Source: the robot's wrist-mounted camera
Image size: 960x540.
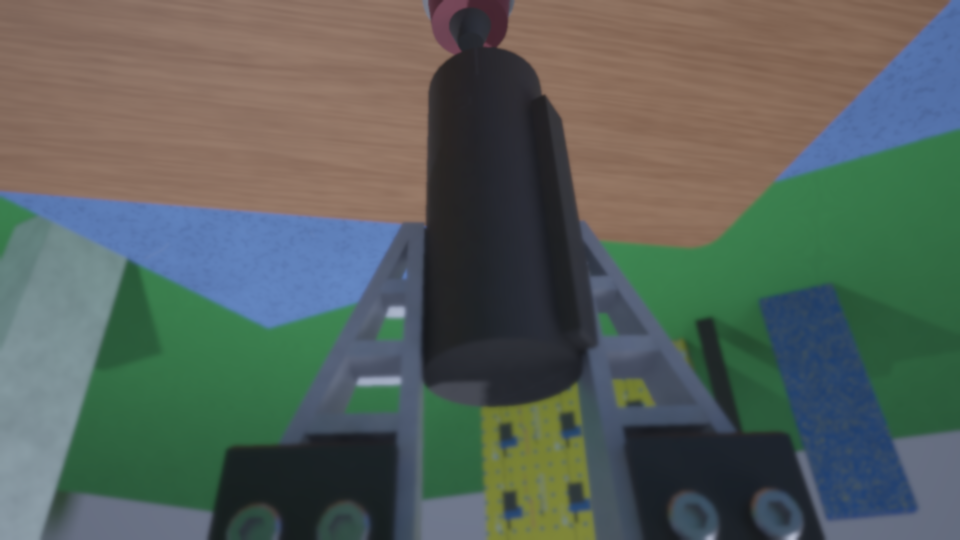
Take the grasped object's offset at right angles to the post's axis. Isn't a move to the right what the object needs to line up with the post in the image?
No

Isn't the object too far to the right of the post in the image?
Yes

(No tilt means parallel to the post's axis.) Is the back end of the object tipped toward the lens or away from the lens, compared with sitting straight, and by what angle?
Toward the lens, 4.7°

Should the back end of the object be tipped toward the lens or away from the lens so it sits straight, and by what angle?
Away from the lens, 4.7°

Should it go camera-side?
Yes.
